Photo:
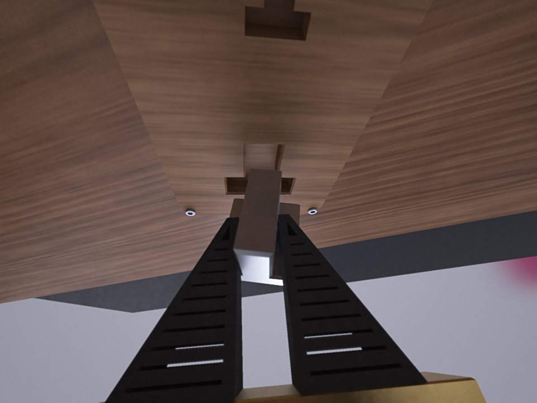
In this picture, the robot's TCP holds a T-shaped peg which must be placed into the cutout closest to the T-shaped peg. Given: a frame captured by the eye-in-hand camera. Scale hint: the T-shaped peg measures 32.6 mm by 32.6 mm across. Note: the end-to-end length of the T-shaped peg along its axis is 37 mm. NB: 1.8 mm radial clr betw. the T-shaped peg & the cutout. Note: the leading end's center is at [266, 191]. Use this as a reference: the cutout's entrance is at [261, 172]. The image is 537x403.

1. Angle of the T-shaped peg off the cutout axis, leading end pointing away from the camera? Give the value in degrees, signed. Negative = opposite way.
1

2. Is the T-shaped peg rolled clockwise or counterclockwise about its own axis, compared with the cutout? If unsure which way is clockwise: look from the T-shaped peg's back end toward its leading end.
counterclockwise

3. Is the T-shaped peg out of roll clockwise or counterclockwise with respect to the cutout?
counterclockwise

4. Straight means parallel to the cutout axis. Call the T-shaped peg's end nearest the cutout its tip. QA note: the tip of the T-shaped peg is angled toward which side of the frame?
Right

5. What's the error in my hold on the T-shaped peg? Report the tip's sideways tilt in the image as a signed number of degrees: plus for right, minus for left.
11°
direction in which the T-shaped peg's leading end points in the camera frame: [0.11, -0.81, 0.57]

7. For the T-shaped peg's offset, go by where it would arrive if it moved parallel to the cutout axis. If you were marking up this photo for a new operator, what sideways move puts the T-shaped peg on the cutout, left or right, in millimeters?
Left, 2.0 mm

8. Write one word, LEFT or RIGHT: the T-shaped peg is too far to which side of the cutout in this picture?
RIGHT
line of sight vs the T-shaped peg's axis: 53°
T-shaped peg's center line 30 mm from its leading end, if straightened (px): [272, 253]
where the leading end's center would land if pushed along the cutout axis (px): [265, 169]
